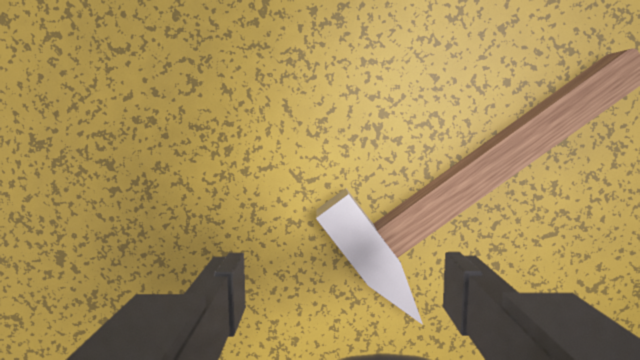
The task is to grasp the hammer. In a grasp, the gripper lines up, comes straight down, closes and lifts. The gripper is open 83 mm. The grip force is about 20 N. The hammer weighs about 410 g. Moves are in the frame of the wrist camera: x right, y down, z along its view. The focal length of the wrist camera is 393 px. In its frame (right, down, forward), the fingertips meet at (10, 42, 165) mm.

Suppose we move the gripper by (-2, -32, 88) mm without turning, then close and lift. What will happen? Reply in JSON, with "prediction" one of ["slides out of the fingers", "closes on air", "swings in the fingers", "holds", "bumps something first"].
{"prediction": "bumps something first"}
